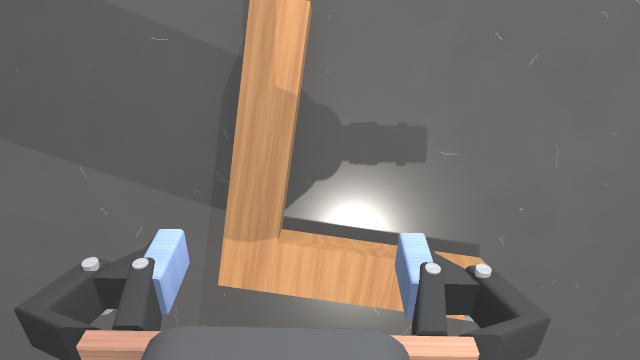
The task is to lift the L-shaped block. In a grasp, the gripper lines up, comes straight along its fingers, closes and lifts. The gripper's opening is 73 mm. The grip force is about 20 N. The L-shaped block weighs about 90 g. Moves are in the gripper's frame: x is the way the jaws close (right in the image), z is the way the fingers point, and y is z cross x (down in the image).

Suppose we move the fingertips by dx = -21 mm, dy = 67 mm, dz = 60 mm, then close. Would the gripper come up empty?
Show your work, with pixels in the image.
Open fingertips: [198, 271] and [330, 273]
Their height above the table: 1 mm
Way in: a finger hits the L-shaped block at [347, 303].
Answer: Yes

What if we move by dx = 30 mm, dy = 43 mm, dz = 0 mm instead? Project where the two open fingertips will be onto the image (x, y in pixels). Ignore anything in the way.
[278, 331] and [461, 334]

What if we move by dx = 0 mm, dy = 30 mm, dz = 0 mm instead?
[198, 307] and [388, 310]

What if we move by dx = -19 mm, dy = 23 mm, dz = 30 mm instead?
[169, 244] and [336, 247]

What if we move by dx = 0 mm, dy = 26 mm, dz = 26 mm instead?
[213, 253] and [381, 256]
